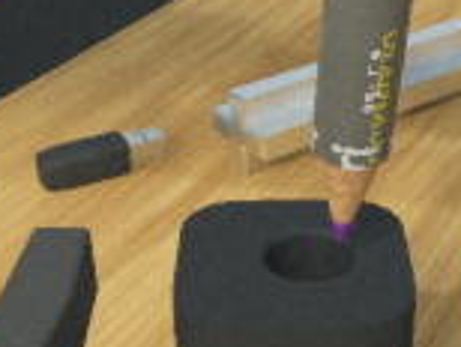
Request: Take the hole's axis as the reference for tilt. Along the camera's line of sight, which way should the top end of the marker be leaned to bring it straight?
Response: Away from the camera

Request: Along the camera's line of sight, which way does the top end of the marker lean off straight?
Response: Toward the camera

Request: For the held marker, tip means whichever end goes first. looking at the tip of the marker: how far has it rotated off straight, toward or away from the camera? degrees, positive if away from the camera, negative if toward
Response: +8°

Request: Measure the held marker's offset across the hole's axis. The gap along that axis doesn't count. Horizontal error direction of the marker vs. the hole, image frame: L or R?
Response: R

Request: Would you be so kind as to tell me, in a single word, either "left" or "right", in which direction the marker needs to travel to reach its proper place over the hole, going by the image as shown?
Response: left

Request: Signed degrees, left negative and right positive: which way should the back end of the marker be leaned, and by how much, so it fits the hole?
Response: -4°

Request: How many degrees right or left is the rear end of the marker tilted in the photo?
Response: 4° right.

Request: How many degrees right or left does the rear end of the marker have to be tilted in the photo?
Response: 4° left.
